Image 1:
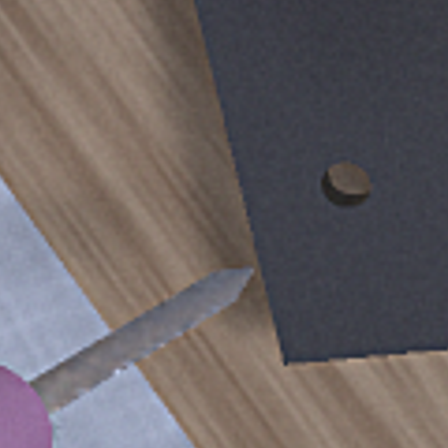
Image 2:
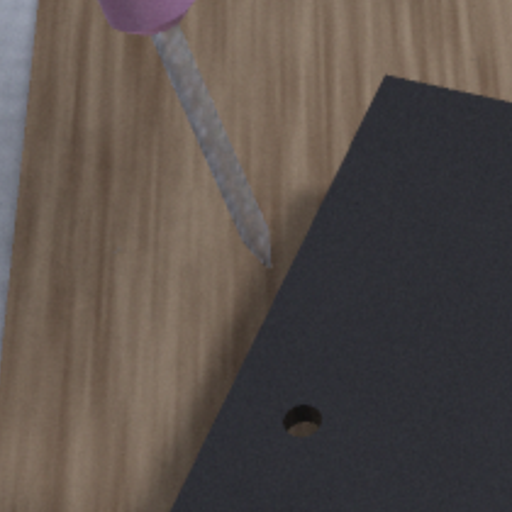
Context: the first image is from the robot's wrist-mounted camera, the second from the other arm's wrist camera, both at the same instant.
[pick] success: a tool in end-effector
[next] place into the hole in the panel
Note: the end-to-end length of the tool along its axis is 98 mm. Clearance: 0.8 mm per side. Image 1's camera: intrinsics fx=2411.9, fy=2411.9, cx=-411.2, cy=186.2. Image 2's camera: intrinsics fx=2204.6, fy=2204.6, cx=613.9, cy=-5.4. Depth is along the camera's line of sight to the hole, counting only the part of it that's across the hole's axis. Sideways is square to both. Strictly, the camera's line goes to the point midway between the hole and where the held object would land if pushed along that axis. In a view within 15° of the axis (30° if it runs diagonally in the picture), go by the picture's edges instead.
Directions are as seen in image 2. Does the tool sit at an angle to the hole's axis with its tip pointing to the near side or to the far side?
Near side

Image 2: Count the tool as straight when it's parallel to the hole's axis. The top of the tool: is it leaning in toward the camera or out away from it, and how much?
Out away from the camera, 12 degrees

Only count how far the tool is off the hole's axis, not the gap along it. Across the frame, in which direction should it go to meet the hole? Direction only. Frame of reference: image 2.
right

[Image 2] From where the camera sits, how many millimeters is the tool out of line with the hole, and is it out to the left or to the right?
1.6 mm, to the left

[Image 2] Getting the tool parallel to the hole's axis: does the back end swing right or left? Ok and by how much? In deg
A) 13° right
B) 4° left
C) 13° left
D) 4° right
A

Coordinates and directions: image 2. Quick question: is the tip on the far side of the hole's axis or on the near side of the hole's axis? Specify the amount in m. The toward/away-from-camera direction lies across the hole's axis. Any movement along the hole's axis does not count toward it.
Far side, 0.0033 m

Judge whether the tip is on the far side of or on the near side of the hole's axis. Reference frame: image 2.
Far side
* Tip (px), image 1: [251, 269]
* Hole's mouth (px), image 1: [346, 185]
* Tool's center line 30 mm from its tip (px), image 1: [60, 385]
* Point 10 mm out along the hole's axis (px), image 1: [325, 222]
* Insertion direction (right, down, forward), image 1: [0.45, -0.35, 0.82]
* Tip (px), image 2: [269, 267]
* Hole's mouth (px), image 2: [302, 420]
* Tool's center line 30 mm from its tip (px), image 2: [180, 64]
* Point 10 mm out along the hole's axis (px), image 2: [296, 372]
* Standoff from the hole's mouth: 0.0263 m
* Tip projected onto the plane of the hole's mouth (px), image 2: [287, 401]
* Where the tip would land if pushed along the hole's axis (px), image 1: [312, 168]

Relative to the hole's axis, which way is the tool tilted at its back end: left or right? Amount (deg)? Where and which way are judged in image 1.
Left, 16°

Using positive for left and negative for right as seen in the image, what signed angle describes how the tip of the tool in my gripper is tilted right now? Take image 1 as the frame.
-16°

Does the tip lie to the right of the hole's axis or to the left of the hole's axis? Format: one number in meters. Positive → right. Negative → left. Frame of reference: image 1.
-0.0036

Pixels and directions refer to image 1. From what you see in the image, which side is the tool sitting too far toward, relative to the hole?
The left
